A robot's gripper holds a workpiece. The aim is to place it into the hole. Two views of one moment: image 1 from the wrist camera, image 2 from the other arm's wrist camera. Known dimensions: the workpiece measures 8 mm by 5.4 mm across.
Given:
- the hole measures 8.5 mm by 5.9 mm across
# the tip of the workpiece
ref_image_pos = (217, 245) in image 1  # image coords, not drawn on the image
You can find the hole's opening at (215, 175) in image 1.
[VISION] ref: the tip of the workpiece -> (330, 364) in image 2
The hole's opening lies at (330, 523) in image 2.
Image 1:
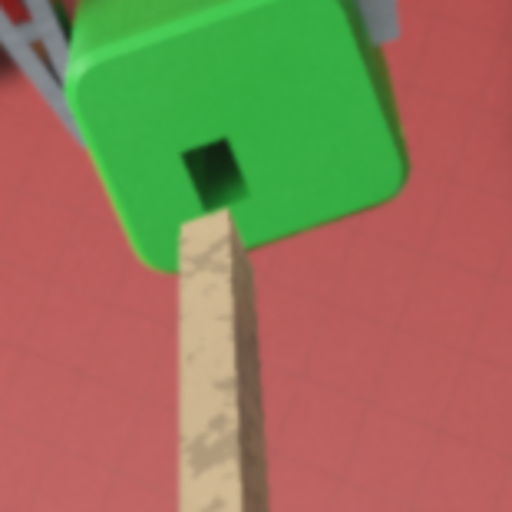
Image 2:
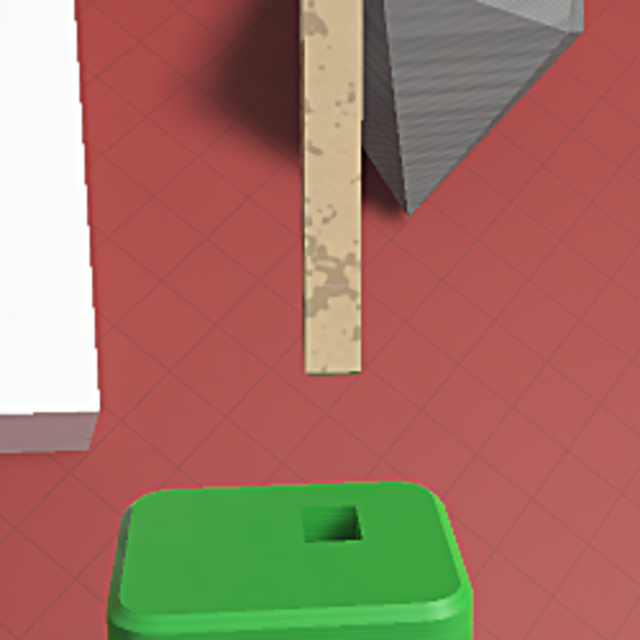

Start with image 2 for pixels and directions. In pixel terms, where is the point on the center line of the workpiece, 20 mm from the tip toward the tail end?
(330, 171)
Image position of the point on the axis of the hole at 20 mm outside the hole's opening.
(330, 341)
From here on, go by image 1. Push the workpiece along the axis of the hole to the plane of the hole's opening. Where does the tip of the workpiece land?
(215, 175)
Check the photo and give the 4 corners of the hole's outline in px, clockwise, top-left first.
(179, 152), (226, 136), (252, 197), (205, 213)
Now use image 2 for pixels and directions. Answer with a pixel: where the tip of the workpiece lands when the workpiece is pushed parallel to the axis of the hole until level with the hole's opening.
(330, 523)
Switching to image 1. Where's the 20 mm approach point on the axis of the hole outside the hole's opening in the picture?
(217, 256)
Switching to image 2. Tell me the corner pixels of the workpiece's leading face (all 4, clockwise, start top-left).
(307, 354), (349, 353), (354, 375), (311, 376)
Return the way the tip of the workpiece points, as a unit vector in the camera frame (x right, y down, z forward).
[-0.01, 0.97, 0.23]
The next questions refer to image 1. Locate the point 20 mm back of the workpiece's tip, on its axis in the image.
(220, 341)
